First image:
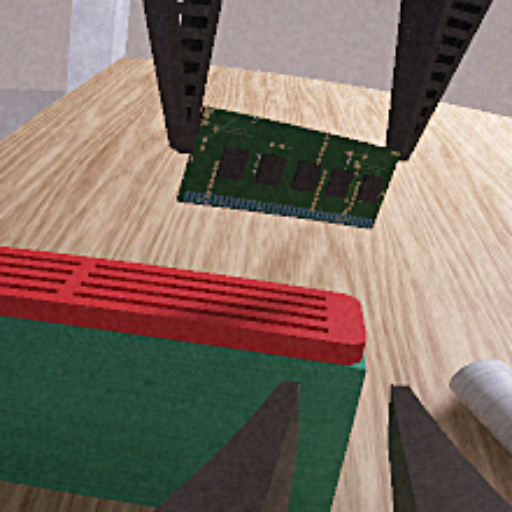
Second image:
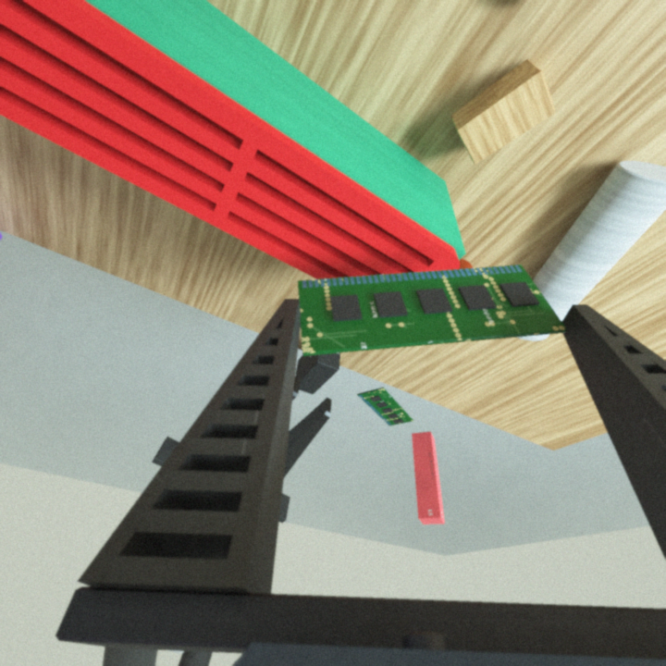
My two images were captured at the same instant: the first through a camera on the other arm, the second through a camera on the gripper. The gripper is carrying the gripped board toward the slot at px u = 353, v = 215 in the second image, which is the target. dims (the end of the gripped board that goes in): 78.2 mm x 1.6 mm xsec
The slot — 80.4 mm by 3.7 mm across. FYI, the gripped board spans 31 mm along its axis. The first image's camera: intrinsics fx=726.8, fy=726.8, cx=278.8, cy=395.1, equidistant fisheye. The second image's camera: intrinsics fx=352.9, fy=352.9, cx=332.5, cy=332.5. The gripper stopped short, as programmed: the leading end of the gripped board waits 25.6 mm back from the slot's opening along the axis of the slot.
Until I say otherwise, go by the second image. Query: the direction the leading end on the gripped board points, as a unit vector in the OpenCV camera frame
[-0.11, -0.76, 0.64]
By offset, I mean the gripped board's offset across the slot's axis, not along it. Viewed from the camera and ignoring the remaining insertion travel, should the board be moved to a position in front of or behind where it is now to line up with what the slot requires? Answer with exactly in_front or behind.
in_front
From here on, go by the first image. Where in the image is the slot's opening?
(208, 281)
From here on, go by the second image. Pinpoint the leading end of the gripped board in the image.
(411, 273)
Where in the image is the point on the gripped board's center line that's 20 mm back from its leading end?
(427, 316)
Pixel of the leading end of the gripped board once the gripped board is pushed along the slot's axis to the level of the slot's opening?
(403, 235)
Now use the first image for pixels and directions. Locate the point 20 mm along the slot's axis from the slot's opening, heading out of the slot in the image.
(215, 225)
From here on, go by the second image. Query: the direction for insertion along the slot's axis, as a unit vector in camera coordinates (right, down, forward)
[0.03, -0.71, 0.70]
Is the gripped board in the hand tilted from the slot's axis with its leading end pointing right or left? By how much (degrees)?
left, 7°
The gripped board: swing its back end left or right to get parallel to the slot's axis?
left
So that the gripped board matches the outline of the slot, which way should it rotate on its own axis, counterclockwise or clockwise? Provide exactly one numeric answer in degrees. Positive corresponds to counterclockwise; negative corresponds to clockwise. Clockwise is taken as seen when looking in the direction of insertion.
-32
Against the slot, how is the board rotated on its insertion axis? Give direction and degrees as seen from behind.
Anticlockwise 32°
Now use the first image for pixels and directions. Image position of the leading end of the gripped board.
(282, 215)
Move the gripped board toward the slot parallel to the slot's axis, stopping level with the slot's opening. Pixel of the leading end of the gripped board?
(271, 286)
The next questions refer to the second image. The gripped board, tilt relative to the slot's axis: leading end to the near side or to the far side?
near side
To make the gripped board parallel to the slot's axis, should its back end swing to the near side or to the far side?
near side
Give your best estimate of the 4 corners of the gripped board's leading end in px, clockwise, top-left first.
(302, 279), (516, 264), (514, 268), (302, 283)
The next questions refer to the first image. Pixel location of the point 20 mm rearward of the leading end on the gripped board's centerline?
(301, 159)
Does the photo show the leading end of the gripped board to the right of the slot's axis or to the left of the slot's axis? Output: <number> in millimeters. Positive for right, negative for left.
21.4
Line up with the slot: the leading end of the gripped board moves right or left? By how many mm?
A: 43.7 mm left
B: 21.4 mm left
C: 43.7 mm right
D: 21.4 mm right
B
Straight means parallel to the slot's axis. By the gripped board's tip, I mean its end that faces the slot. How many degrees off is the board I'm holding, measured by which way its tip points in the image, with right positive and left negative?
-9°
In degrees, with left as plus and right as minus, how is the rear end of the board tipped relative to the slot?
-9°
